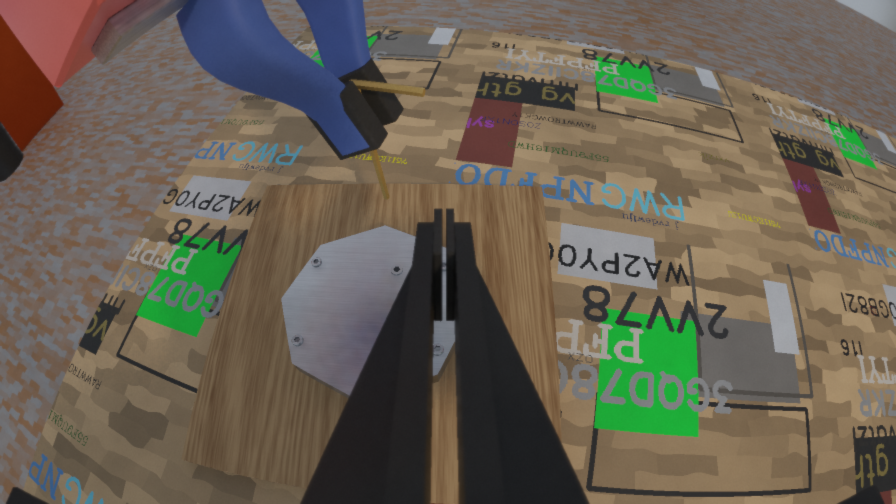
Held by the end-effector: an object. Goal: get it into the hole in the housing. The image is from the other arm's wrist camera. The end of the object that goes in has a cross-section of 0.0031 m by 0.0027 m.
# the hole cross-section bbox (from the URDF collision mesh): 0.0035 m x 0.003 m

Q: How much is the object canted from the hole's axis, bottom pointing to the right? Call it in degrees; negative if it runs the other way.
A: 3

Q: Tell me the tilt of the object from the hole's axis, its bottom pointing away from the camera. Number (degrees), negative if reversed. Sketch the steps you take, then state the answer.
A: If it were straight, the object would be seen about 44° from end-on
It's seen about 35° from end-on
Its back end leans 44 - 35 = 9° nearer to the camera, so its bottom points further from the camera
So: 9

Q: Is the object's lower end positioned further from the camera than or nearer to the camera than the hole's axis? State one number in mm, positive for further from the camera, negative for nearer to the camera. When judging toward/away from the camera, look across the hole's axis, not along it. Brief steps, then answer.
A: Bottom at (386, 197), hole at (396, 269)
Gap along the axis ≈ 27.7 mm
Pushed straight in, it lands at (394, 233)
Its miss has a component of 35.1 px further from the camera
Scale that way ≈ 1.62 px/mm
Offset = 35.1 / 1.62 = 21.7 mm
So: 21.7

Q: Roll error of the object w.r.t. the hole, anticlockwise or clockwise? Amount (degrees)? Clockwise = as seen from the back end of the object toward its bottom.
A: Can't tell exactly from this view: somewhere between 37° clockwise and 7° anticlockwise. I'd look again from closer, or from another side.
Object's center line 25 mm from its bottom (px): (377, 164)
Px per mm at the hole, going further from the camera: 1.7
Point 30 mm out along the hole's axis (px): (387, 230)
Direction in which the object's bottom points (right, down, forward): [0.04, 0.44, 0.90]
